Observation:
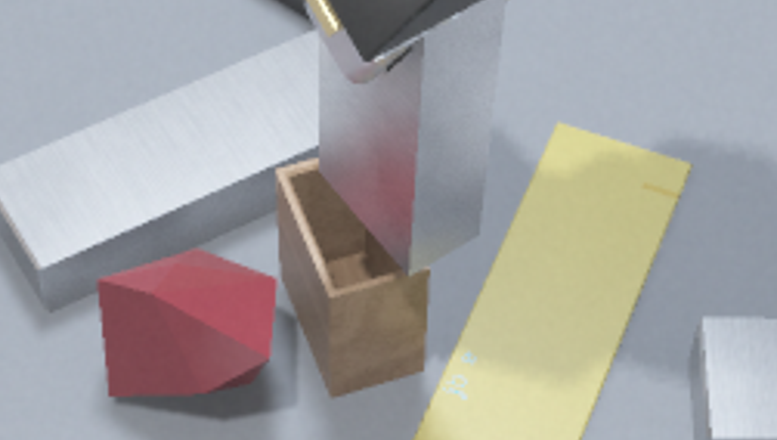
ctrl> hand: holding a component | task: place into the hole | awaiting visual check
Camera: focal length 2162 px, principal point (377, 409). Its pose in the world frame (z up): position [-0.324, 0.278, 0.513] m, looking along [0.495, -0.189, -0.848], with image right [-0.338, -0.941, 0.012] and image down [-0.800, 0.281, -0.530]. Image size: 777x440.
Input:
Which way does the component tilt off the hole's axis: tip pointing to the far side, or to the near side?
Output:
far side
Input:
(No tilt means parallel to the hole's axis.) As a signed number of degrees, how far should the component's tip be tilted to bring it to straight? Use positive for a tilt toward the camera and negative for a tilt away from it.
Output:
+2°
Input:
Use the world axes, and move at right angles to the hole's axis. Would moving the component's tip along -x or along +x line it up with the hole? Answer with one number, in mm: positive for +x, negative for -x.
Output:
19.1
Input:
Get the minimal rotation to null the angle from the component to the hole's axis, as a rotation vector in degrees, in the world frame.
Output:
[0, 2, 0]
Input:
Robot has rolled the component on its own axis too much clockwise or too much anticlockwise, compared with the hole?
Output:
anticlockwise
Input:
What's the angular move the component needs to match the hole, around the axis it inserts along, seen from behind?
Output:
16 degrees clockwise
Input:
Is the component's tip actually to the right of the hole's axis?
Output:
yes
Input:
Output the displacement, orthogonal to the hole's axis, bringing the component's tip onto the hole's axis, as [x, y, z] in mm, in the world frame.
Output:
[19.1, 5.8, 0.0]
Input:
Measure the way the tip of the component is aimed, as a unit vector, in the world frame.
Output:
[0.04, 0.00, -1.00]
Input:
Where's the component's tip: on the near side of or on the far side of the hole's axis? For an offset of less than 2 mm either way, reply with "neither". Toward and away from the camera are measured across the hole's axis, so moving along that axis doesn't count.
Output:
near side
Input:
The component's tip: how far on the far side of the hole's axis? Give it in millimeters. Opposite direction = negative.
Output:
-15.9
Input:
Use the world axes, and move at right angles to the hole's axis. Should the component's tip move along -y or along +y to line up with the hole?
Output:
+y
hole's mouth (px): (351, 218)
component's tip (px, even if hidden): (398, 206)
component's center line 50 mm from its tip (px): (405, 82)
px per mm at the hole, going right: 3.7
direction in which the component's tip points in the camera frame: [-0.02, 0.49, 0.87]
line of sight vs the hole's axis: 37°
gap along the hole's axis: 26.7 mm
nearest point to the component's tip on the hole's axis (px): (351, 155)
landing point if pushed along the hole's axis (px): (396, 267)
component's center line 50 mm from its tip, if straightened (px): (402, 75)
